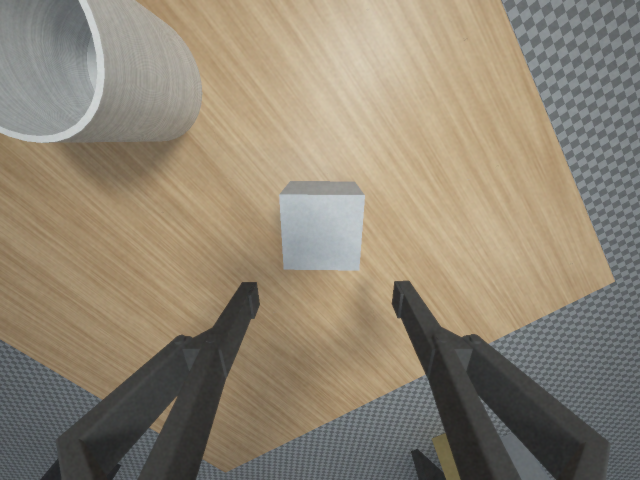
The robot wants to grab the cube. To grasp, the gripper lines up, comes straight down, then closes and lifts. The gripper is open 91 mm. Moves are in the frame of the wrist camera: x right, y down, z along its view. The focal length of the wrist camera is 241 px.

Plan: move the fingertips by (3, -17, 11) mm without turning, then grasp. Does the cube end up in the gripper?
No.

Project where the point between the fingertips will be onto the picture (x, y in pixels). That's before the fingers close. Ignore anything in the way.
(328, 266)

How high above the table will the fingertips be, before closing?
59 mm

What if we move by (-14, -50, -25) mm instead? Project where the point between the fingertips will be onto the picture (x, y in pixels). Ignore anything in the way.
(302, 214)

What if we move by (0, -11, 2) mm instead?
(325, 276)
